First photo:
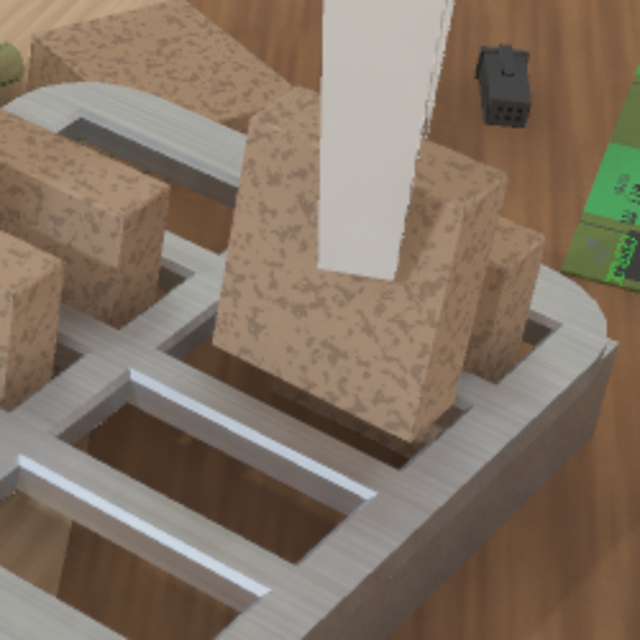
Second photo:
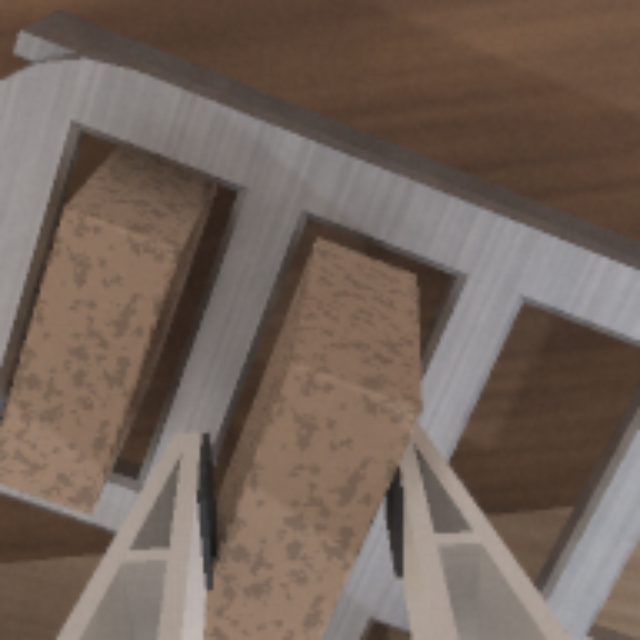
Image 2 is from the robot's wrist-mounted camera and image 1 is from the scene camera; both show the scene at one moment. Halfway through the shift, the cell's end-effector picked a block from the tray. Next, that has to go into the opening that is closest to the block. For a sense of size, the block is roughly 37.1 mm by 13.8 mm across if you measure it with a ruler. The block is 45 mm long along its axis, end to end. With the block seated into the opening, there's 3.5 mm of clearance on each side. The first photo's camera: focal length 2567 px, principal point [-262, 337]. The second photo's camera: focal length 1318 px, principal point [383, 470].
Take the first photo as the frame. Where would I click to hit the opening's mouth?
[312, 376]
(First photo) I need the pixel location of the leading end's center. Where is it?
[330, 375]
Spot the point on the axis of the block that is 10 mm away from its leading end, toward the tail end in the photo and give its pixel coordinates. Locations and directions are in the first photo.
[340, 326]
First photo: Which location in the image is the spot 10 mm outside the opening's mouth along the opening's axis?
[322, 327]
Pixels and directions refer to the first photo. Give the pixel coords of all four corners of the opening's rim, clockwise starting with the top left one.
[163, 348], [233, 294], [465, 405], [399, 465]
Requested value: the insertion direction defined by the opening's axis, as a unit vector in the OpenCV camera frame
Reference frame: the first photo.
[-0.02, 0.80, 0.60]
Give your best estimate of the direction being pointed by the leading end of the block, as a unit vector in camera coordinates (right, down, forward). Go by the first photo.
[-0.02, 0.80, 0.60]
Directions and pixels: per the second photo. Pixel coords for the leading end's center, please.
[317, 380]
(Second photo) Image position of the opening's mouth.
[323, 397]
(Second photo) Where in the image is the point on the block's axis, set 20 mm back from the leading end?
[307, 442]
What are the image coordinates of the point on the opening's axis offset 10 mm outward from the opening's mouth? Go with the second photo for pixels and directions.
[319, 428]
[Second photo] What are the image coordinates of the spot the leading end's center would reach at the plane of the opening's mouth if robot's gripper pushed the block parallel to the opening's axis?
[317, 378]
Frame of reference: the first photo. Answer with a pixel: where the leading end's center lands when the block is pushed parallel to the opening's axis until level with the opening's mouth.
[330, 377]
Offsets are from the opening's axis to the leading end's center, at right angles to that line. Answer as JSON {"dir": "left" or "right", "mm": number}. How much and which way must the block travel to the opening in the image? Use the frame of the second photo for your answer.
{"dir": "right", "mm": 1.1}
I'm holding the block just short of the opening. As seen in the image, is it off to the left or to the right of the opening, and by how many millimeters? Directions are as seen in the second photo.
To the left, 1.1 mm
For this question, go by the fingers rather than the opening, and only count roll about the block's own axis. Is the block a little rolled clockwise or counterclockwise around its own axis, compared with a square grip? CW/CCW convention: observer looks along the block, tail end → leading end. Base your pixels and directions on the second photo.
Clockwise
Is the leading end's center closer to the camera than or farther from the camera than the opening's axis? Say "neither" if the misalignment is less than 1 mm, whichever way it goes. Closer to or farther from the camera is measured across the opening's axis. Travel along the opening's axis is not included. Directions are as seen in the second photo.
Closer
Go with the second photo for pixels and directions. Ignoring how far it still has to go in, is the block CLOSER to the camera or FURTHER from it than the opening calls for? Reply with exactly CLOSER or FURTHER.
CLOSER
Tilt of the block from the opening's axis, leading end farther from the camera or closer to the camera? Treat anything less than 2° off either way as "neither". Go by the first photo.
neither
